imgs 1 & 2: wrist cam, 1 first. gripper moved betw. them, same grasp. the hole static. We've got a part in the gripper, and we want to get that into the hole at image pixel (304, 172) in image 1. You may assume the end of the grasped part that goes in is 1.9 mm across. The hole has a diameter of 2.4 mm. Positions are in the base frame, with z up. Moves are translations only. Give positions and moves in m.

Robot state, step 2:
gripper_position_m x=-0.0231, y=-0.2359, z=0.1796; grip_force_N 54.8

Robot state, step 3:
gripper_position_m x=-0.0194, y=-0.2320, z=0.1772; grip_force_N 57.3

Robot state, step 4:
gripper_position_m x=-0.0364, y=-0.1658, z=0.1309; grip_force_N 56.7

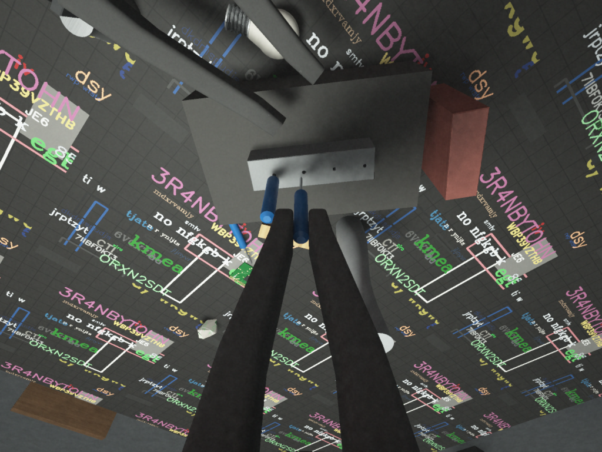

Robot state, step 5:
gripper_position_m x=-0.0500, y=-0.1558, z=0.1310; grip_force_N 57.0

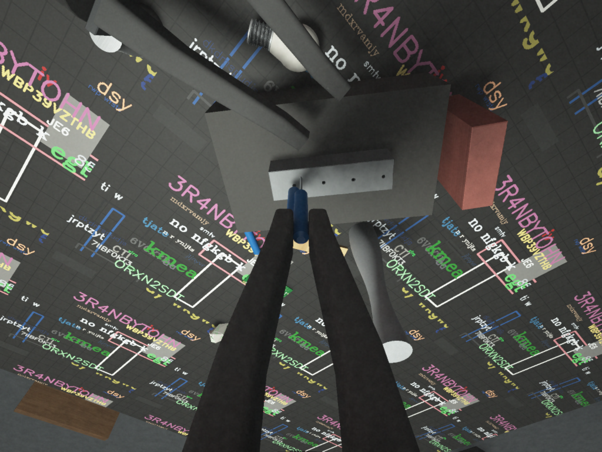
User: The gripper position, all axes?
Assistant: x=-0.0500, y=-0.1558, z=0.1310
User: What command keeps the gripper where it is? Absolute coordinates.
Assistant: x=-0.0500, y=-0.1558, z=0.1310
